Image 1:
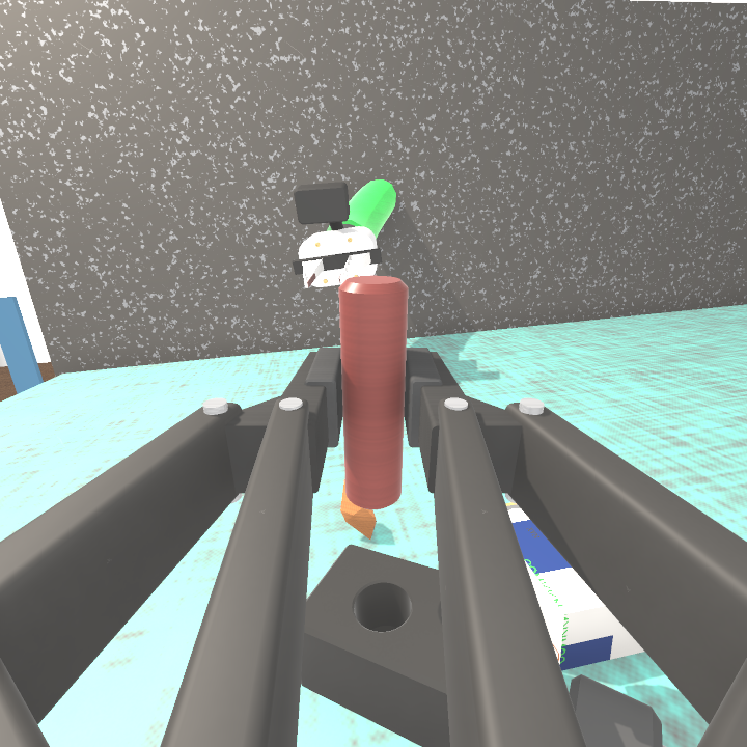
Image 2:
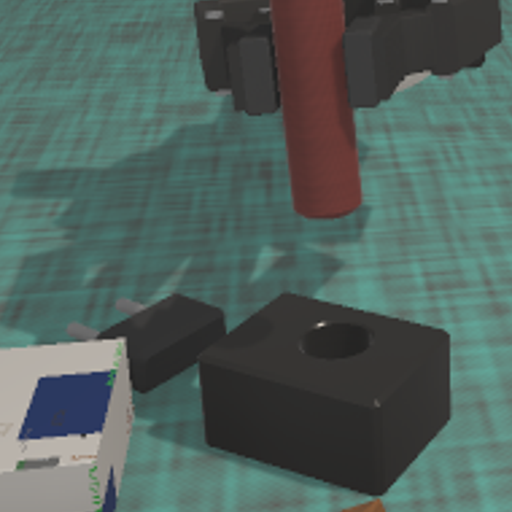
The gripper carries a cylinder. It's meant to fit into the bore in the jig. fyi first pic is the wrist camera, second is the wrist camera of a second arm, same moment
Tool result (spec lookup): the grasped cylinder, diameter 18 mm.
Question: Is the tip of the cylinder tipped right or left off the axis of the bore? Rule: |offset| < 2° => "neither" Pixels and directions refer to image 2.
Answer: Right
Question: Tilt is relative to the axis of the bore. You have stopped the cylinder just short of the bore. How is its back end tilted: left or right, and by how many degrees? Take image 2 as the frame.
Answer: Left, 3°
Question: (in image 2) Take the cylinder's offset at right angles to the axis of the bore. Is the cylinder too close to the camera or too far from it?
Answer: Too close
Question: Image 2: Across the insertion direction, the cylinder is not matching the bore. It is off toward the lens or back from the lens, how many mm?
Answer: Toward the lens, 4.4 mm.
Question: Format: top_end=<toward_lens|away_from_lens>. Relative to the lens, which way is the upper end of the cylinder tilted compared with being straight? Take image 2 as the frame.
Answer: top_end=away_from_lens
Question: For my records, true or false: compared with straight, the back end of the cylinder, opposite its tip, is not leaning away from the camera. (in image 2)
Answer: False
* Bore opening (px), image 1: (382, 603)
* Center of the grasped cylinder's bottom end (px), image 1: (373, 494)
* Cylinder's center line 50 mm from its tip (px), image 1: (373, 348)
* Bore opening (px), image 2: (336, 339)
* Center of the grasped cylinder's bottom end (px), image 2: (328, 211)
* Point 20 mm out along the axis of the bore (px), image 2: (332, 273)
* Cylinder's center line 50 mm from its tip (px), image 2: (308, 21)
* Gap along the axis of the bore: 40.1 mm
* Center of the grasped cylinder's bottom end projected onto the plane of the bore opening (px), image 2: (335, 347)
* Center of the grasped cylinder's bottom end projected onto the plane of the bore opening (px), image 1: (381, 593)
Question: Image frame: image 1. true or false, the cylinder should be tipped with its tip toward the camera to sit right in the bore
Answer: true
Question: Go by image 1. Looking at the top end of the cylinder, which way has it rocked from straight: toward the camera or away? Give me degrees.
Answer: Toward the camera, 6°
